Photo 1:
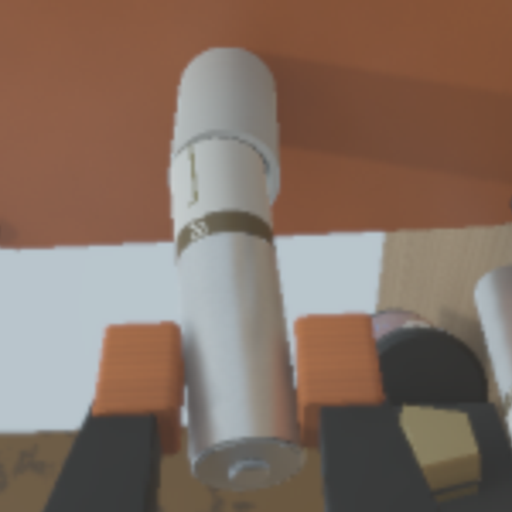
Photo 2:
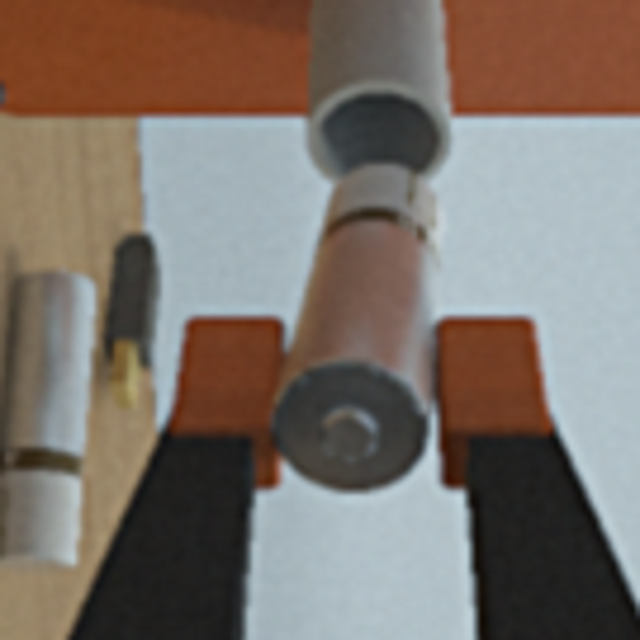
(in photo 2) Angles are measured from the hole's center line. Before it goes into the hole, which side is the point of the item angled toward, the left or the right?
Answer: It's angled toward the right.
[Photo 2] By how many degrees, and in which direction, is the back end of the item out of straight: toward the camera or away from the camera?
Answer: 18.8°, toward the camera
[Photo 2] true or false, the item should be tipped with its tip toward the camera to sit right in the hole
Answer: true
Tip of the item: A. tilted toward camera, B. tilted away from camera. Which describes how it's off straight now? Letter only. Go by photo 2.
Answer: B
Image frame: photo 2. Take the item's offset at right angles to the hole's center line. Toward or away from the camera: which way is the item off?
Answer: Away from the camera
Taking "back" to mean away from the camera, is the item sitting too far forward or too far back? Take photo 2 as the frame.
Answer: too far back
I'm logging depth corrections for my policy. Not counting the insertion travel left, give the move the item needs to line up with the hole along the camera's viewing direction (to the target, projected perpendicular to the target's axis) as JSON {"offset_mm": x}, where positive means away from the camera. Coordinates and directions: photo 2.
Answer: {"offset_mm": -5.9}
